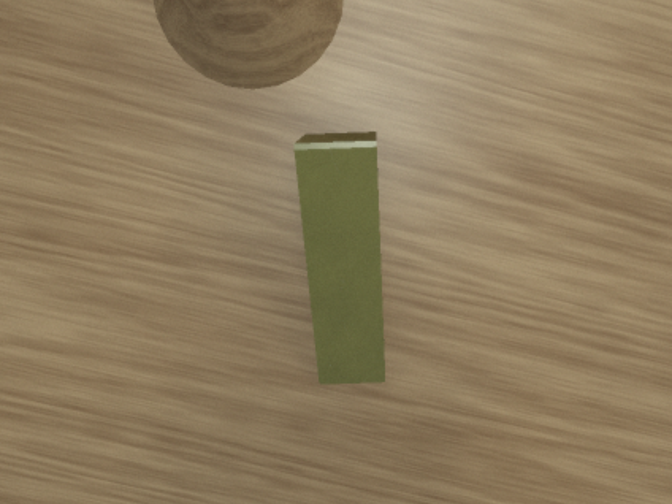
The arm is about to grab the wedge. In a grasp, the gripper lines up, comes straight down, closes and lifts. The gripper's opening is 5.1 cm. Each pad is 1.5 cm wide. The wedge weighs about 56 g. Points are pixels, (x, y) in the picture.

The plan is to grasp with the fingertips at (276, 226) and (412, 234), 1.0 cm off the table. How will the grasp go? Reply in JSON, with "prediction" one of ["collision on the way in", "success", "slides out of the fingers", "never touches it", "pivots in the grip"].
{"prediction": "success"}
